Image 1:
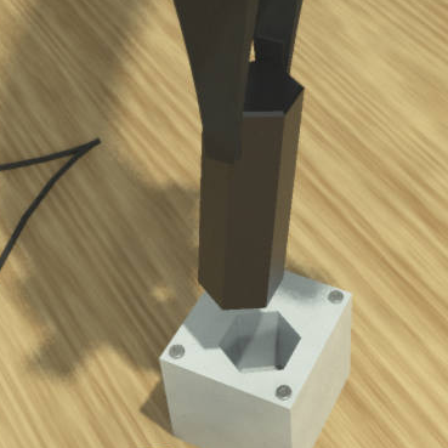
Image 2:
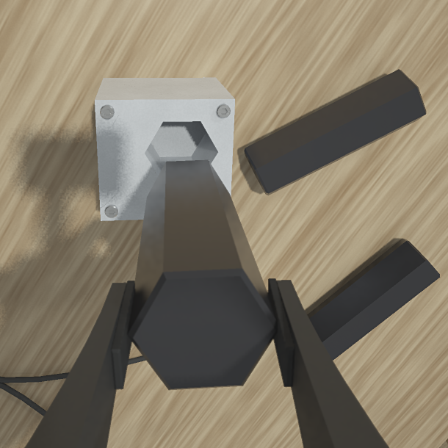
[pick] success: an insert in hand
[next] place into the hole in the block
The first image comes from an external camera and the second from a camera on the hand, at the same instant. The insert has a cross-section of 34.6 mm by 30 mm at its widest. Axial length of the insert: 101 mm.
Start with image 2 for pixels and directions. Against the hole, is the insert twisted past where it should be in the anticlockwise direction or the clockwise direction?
anticlockwise
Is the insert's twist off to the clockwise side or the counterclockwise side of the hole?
counterclockwise
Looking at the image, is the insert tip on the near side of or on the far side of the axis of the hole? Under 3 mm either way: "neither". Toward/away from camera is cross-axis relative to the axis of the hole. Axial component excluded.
Far side
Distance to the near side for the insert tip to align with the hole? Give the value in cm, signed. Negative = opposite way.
0.7
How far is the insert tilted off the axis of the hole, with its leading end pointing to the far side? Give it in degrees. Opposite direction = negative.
5
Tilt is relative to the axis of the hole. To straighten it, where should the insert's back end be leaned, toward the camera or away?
It should be leaned away from the camera.
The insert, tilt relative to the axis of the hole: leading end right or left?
Right
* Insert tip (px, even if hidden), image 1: [240, 282]
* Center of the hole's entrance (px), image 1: [259, 341]
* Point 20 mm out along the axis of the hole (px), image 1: [257, 312]
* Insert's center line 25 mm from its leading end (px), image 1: [243, 239]
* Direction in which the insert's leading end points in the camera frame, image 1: [-0.09, 0.74, 0.66]
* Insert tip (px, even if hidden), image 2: [188, 194]
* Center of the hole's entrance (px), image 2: [181, 152]
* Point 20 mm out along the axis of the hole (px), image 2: [185, 166]
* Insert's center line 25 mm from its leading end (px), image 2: [190, 215]
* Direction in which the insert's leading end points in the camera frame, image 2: [-0.04, -0.25, 0.97]
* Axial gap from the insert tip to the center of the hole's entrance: 3.6 cm
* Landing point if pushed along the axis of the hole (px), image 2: [181, 166]
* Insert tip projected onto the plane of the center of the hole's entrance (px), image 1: [245, 335]
